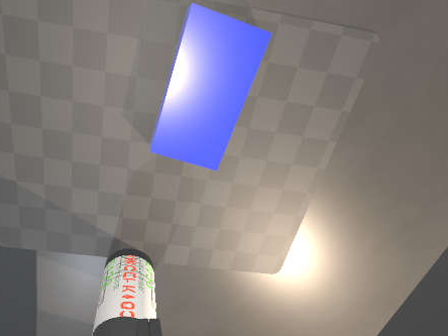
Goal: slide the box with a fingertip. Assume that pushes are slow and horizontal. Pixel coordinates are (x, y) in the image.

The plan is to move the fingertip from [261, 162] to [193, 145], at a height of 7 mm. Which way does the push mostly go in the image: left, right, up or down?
left

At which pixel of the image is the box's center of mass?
[203, 95]

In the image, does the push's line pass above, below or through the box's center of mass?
Below it

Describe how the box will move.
It slides, and turns clockwise by about 20° (seen from above).
